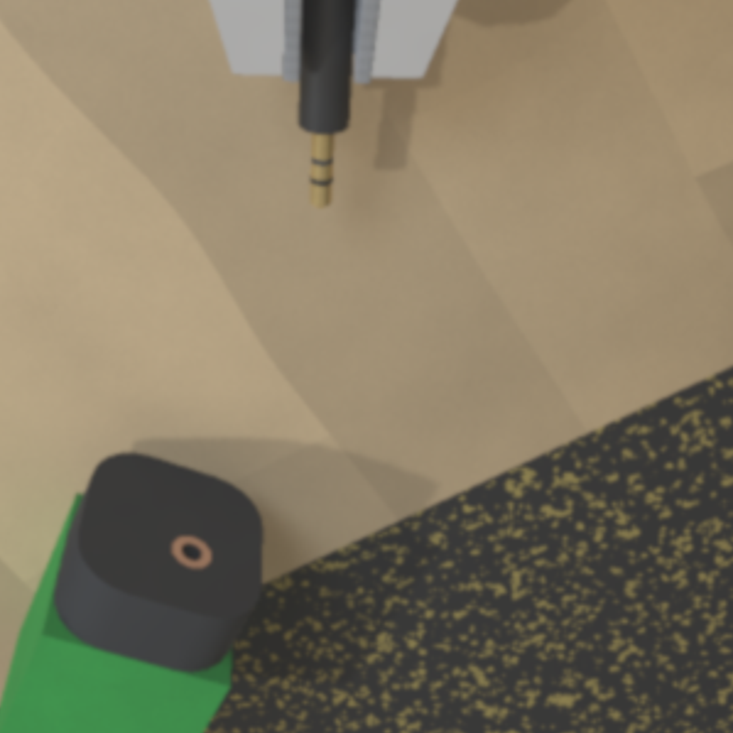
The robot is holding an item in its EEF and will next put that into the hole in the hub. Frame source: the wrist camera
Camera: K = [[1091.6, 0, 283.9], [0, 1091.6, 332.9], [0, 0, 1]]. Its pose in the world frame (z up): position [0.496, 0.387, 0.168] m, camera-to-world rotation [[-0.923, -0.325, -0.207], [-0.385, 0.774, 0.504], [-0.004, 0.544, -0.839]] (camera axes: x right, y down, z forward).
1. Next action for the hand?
Tilt the item's back end 20° to the right and 9° further from the camera, pivoting on its tip. Shift the item 6.6 mm to the right and 11.0 mm nearer to the camera. Then push it straight in.
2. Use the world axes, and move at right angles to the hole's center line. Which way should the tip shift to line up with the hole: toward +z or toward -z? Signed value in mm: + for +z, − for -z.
12.3
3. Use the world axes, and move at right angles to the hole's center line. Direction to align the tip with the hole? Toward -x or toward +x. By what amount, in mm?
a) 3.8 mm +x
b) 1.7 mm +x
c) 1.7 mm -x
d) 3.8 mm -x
d
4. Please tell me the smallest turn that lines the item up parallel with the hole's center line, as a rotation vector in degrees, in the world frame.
[4, 0, -22]
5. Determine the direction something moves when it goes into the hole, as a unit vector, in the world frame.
[0.00, 1.00, 0.00]
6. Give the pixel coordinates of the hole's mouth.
(191, 552)
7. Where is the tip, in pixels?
(320, 204)
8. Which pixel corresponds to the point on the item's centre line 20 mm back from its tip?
(325, 86)
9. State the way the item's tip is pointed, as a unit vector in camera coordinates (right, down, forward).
[-0.02, 0.80, 0.59]
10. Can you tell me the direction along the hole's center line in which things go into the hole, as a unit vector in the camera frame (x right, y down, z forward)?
[-0.38, 0.77, 0.50]
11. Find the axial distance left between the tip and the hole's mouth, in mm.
67.8
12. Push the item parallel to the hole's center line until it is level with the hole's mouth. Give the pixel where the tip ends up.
(177, 500)
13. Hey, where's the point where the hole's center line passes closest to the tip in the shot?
(345, 249)
